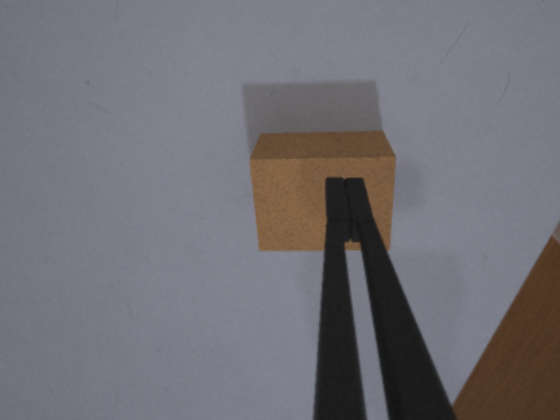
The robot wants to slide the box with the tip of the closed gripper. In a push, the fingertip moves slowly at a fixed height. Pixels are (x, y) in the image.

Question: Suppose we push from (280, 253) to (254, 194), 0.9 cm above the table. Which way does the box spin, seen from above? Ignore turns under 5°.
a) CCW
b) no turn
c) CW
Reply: c
